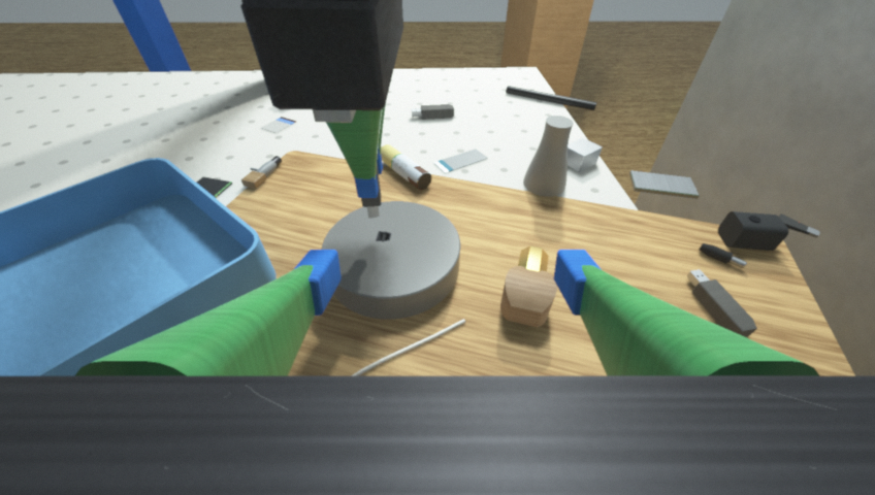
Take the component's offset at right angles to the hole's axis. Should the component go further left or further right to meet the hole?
right
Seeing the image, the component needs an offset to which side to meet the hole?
The right
